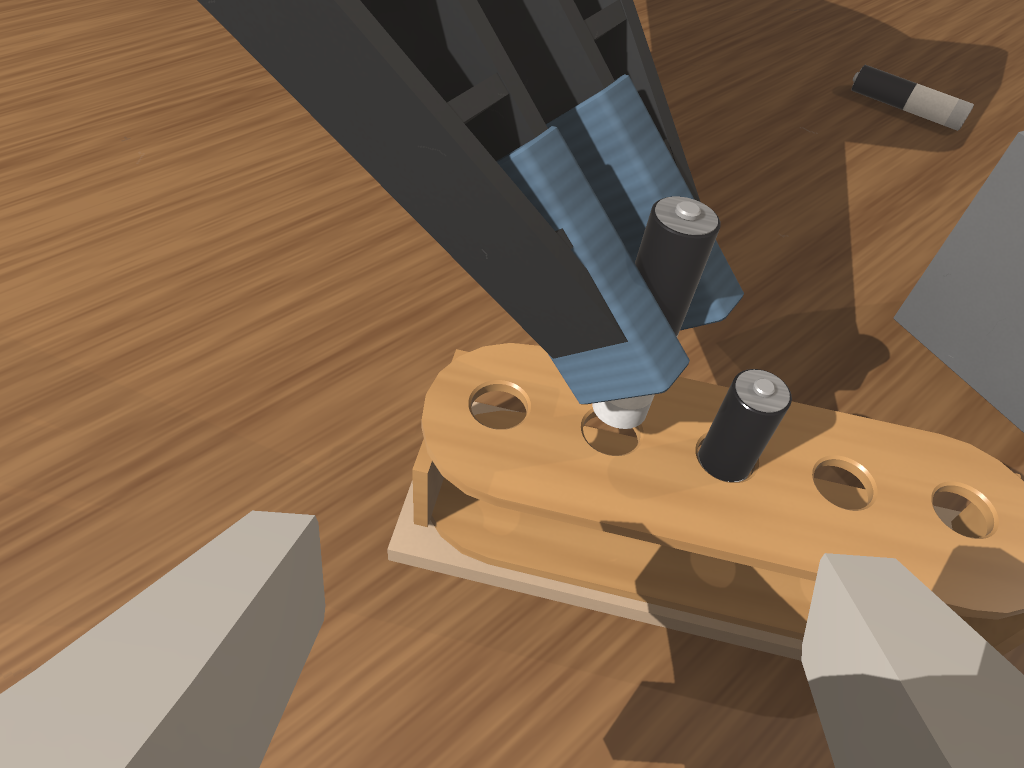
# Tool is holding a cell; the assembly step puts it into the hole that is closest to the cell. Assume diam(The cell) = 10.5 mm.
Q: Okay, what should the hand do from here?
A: Swing the cell's tail end 4° toward the camera, pivoting on its lower end. Then push it straight in.
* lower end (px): [619, 408]
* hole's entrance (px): [612, 429]
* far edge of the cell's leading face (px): [624, 391]
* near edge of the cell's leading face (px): [613, 427]
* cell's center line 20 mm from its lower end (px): [645, 332]
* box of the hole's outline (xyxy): [583, 406, 640, 453]
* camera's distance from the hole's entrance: 15.1 cm
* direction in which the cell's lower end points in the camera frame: [-0.13, 0.68, 0.72]
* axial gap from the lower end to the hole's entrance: 6.8 mm
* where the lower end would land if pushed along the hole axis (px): [612, 429]
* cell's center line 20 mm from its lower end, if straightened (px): [641, 337]
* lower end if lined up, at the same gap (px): [618, 408]
